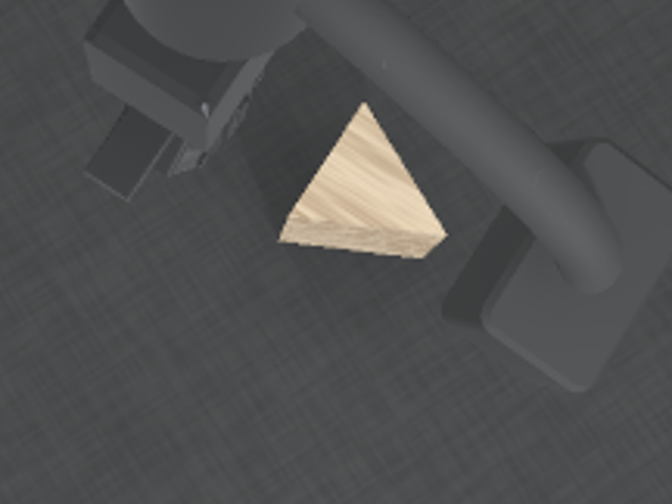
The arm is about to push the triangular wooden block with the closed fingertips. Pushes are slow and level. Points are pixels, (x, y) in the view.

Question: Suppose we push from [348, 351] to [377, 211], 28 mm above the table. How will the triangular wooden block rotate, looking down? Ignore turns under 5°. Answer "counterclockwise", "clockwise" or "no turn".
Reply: counterclockwise
